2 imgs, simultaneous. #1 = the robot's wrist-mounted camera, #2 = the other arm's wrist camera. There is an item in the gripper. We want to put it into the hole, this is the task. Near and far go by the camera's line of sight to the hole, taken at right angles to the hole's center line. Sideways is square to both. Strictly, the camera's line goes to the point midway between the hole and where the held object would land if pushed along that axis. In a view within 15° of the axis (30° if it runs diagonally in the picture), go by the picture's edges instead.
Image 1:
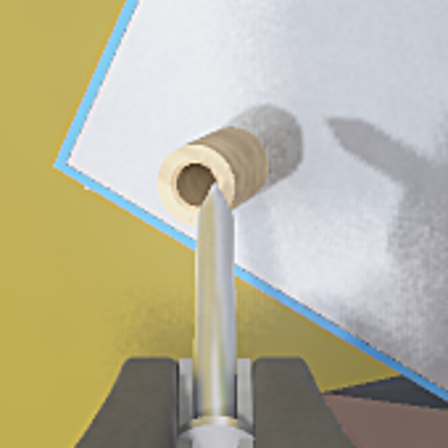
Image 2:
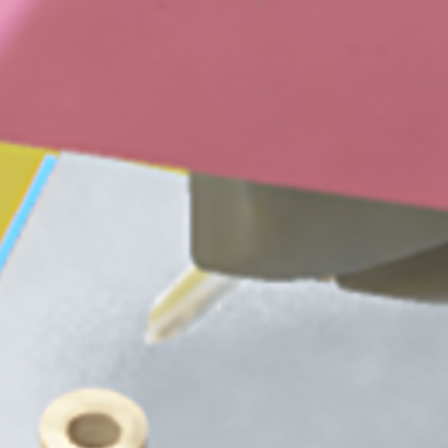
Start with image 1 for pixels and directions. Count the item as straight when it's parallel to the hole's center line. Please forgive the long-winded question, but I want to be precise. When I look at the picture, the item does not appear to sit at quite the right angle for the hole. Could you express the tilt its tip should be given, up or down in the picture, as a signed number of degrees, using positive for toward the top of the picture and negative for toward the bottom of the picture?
-31°

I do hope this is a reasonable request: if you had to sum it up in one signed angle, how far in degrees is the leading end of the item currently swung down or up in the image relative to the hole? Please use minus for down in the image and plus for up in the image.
+31°

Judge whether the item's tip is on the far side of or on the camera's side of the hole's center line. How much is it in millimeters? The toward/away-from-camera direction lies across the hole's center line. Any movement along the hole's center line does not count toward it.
4.6 mm to the camera's side

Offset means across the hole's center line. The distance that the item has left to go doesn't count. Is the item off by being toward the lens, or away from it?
Toward the lens, 4.6 mm.
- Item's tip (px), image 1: [215, 185]
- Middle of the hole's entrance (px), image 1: [195, 185]
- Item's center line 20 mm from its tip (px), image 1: [215, 320]
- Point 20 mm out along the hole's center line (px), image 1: [129, 222]
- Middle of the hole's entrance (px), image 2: [93, 427]
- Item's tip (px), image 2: [147, 340]
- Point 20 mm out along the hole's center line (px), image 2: [98, 239]
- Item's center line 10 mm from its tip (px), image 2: [195, 295]
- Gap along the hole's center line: 7.4 mm
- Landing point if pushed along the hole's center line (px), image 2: [145, 408]
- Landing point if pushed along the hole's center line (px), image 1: [236, 173]
